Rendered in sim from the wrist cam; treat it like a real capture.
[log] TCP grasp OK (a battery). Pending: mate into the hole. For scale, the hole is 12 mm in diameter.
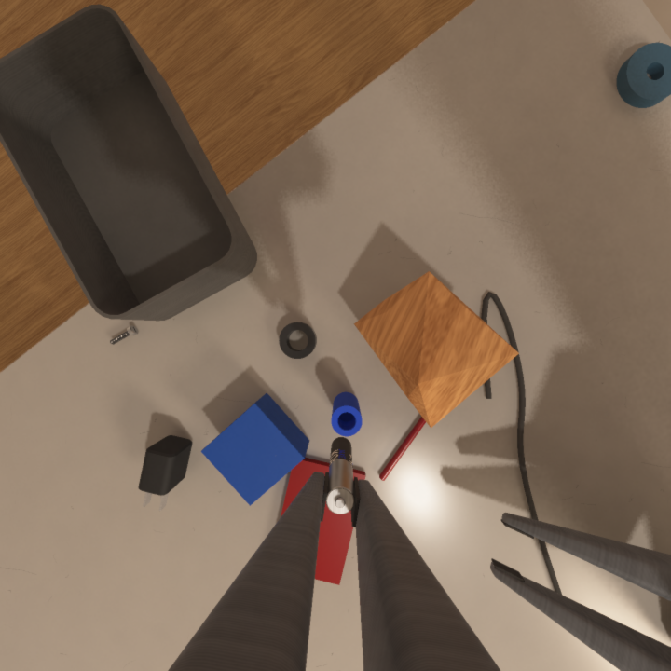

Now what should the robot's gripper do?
Move the battery 3.3 mm to the right and 0.7 mm further from the camera. Then push it straight in.

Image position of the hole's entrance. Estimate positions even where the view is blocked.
[346, 421]

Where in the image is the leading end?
[341, 446]

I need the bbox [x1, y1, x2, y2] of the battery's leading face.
[331, 437, 351, 455]

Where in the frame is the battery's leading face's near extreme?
[341, 436]

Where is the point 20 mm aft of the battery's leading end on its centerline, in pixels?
[340, 466]

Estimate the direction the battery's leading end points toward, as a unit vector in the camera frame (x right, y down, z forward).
[0.03, -0.07, 1.00]

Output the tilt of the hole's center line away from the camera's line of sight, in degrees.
18

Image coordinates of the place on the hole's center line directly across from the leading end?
[347, 447]

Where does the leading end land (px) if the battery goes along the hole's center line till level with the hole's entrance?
[341, 420]

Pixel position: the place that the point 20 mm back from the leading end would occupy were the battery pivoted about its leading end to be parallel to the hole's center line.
[341, 465]
